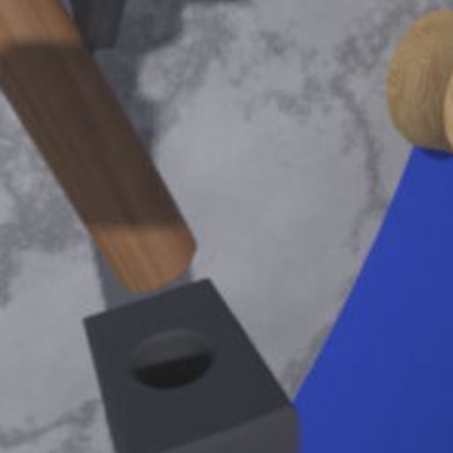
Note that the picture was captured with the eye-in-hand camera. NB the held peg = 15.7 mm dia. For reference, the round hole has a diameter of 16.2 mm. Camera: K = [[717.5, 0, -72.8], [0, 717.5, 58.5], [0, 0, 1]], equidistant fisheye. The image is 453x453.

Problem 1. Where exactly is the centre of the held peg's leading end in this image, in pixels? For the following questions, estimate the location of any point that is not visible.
(160, 267)
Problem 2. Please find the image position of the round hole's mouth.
(171, 357)
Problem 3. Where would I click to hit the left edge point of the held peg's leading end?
(129, 282)
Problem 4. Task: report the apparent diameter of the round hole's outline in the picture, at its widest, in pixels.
79 px
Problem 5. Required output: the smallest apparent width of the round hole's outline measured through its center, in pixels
51 px
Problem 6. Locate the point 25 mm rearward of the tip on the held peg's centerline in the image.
(96, 156)
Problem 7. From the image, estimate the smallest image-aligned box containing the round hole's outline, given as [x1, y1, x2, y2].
[133, 332, 210, 385]
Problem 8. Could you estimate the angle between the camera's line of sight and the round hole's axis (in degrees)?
49°
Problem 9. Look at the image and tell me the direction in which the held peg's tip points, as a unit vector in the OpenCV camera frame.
[0.53, 0.84, 0.13]
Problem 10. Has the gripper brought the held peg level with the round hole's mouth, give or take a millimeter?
no
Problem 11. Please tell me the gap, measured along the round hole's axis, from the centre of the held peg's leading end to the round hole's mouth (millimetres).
26.7 mm
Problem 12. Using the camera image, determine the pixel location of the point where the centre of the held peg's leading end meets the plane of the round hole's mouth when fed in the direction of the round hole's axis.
(178, 374)
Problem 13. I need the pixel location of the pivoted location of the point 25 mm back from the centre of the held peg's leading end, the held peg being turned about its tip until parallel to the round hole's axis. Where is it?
(136, 143)
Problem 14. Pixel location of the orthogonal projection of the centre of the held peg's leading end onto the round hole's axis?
(153, 252)
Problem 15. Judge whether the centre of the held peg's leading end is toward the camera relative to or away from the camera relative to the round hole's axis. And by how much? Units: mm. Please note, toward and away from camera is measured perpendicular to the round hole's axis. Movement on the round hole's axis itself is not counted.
toward, 5.5 mm
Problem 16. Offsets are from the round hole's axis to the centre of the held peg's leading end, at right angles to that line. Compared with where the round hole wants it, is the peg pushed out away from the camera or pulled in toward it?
Pulled in
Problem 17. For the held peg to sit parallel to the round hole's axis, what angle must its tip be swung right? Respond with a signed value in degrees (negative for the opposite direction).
-16
